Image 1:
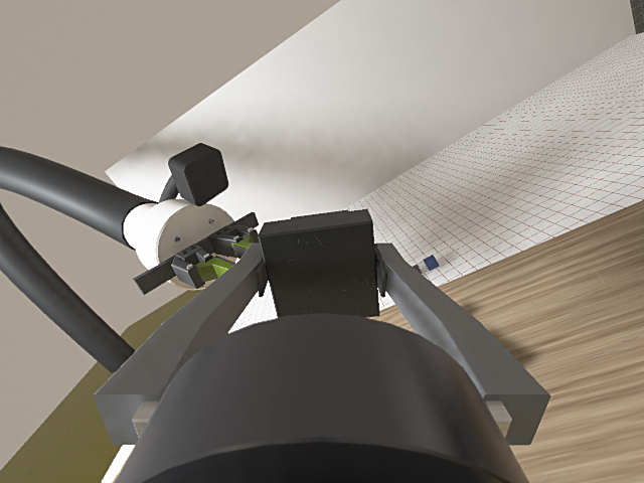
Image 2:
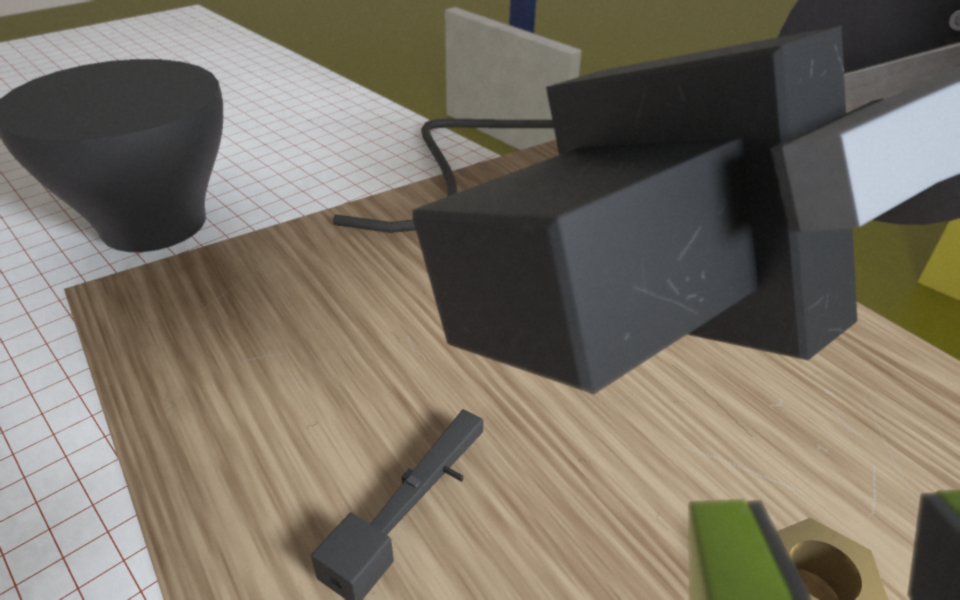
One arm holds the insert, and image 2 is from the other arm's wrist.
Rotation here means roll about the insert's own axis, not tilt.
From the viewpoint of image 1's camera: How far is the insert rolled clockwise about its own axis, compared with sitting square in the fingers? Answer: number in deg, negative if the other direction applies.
-8

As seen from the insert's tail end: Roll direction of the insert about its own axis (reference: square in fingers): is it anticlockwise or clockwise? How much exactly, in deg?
anticlockwise, 8°

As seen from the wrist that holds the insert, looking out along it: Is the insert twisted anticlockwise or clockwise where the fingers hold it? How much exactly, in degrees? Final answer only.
anticlockwise, 8°

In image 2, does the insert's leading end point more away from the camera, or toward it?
toward

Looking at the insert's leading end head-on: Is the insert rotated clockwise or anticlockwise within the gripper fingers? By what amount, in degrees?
clockwise, 8°
